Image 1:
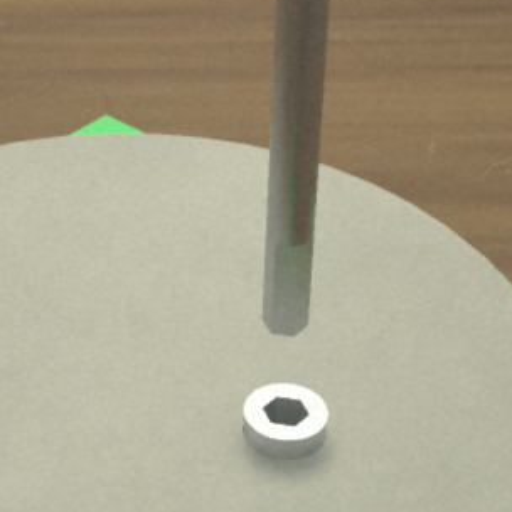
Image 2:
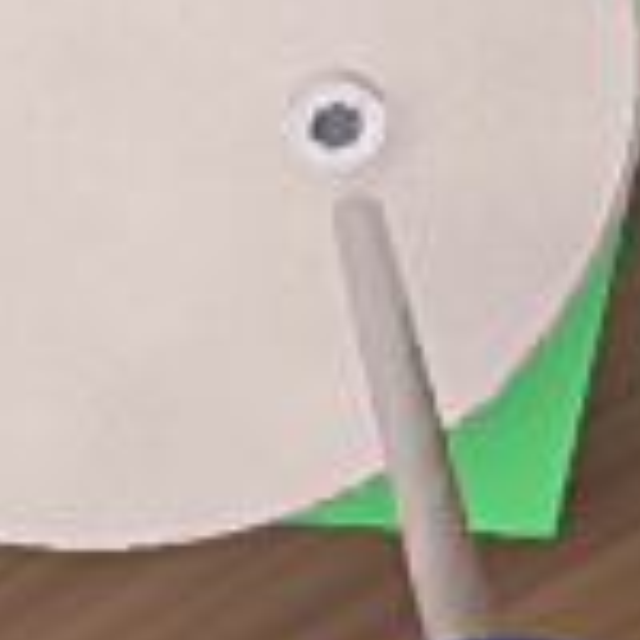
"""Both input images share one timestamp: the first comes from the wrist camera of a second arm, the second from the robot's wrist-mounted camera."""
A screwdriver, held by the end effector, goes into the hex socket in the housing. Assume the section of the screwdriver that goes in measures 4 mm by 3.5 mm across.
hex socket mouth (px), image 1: [285, 411]
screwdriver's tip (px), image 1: [284, 324]
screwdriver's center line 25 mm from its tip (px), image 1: [298, 76]
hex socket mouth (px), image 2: [336, 126]
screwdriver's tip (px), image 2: [356, 213]
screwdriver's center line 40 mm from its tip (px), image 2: [445, 567]
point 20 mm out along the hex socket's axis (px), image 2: [371, 259]
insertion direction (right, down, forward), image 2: [0.05, -0.50, 0.86]
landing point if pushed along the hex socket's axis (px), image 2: [337, 142]
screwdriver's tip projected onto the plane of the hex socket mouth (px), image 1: [278, 420]
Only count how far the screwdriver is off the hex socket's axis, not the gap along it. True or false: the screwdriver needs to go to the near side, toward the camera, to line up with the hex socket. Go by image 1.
False
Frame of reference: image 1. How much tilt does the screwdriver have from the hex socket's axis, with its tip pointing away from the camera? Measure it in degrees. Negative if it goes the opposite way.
1
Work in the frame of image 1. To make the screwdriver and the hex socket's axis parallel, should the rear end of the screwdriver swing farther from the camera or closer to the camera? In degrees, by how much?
farther, 1°
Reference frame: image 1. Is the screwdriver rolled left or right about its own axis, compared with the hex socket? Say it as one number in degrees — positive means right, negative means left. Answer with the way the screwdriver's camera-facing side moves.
1
